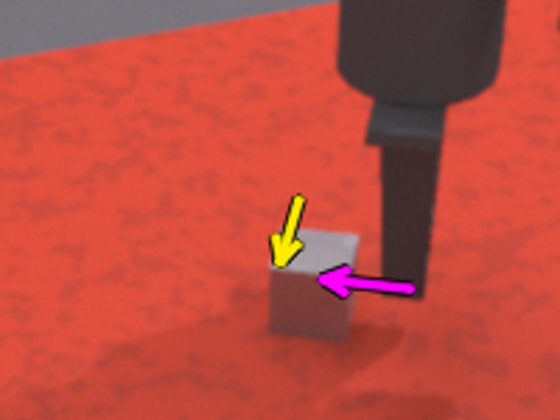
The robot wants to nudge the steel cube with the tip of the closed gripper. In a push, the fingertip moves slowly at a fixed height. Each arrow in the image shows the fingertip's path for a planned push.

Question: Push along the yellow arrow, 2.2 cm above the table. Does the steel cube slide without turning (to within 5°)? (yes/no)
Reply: no
